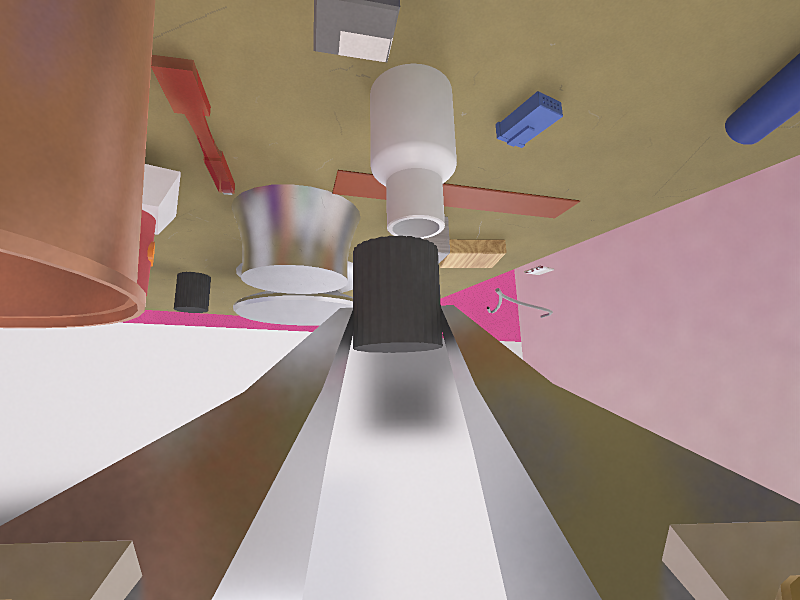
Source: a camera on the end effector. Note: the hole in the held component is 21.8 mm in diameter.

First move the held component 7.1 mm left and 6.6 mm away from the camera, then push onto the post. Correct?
Not yet. That move goes the wrong way. Shift the held component 7.1 mm right and 6.6 mm away from the camera. Then guide it straight on.
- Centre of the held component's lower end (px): (395, 251)
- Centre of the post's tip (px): (415, 228)
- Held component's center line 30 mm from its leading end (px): (397, 342)
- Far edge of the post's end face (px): (415, 239)
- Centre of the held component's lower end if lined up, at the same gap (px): (417, 257)
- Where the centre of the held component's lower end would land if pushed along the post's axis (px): (394, 221)
